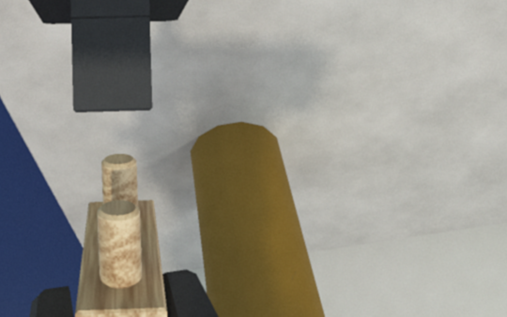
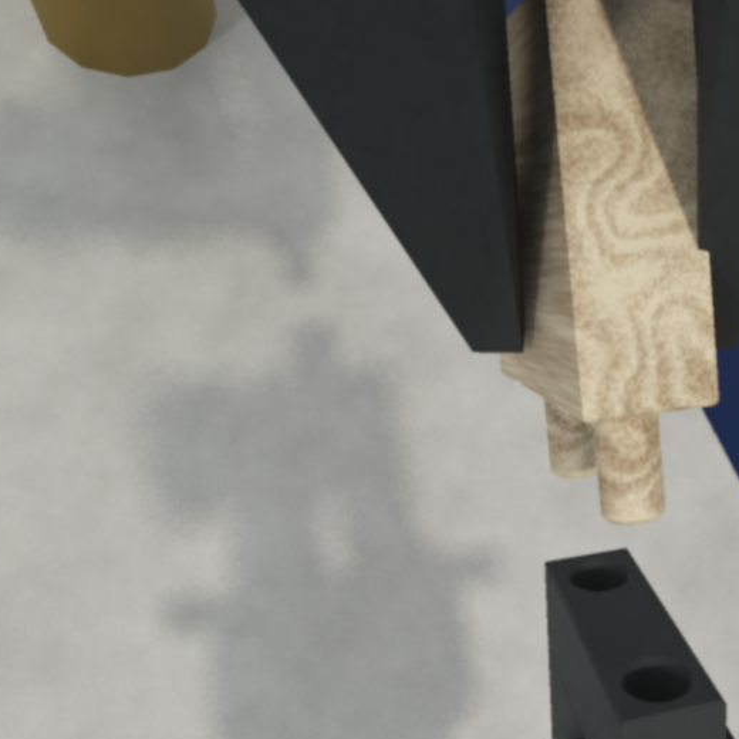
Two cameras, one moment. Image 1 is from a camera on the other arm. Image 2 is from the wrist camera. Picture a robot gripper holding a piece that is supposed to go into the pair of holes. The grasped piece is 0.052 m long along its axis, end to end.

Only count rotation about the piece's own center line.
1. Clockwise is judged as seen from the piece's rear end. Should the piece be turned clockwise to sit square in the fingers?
Yes
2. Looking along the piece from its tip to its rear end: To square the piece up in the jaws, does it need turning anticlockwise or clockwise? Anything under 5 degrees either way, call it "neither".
Anticlockwise
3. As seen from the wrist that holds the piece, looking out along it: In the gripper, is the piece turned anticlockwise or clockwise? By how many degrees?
17 degrees anticlockwise
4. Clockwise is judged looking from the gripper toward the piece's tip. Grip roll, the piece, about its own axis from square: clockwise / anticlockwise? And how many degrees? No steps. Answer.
17 degrees anticlockwise
